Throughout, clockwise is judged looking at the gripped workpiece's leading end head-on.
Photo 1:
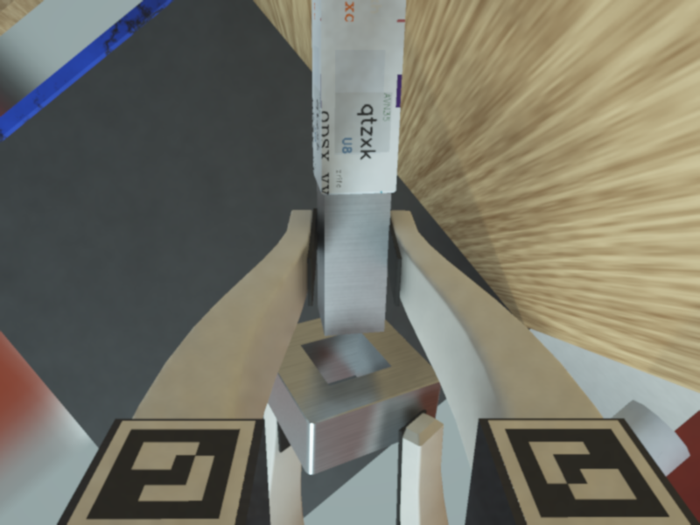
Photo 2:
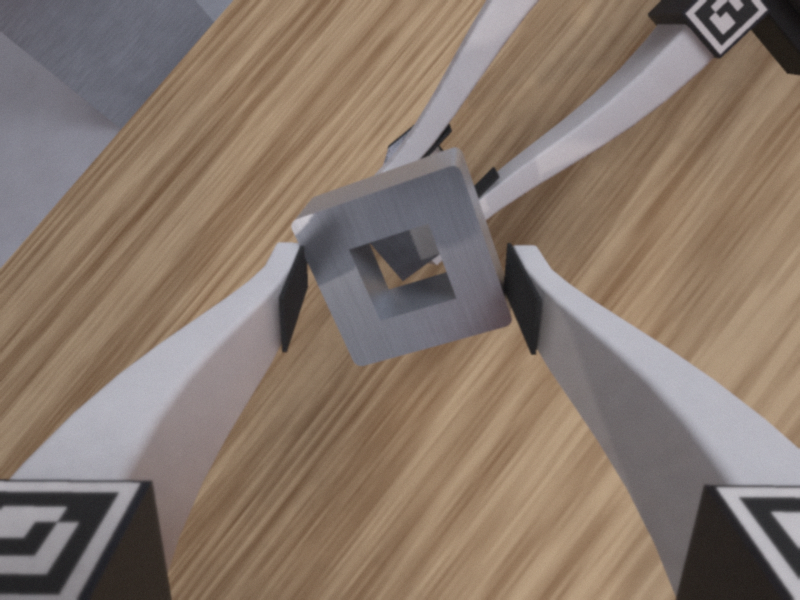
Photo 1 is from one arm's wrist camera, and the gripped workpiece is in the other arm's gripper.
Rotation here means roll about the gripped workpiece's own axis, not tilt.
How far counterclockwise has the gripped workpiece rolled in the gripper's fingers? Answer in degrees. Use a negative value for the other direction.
-22

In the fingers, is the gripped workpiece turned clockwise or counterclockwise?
clockwise
